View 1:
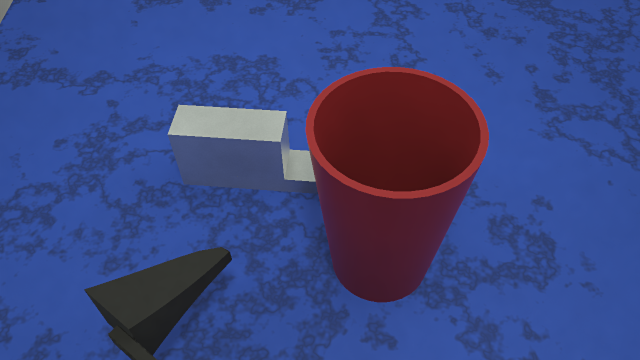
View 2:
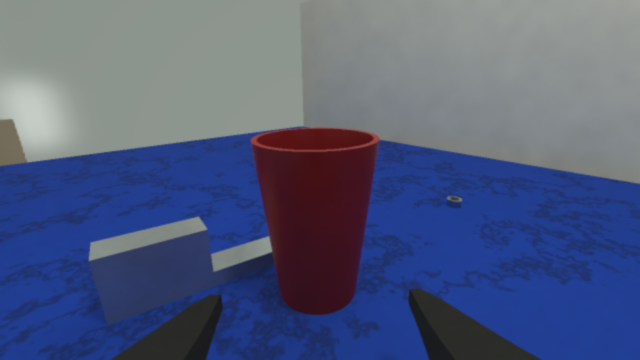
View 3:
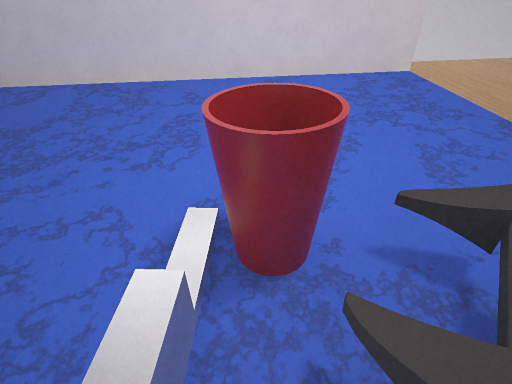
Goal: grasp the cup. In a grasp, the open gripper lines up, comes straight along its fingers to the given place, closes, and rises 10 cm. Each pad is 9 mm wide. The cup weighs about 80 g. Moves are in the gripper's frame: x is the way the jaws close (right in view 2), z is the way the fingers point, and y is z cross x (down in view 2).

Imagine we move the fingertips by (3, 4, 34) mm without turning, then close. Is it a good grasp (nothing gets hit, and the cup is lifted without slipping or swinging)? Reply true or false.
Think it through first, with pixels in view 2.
Open fingertips: (245, 265) and (396, 261)
Their height above the table: 44 mm
Way in: clear.
Between the pads: nothing. They close 2 mm short of it.
Answer: false
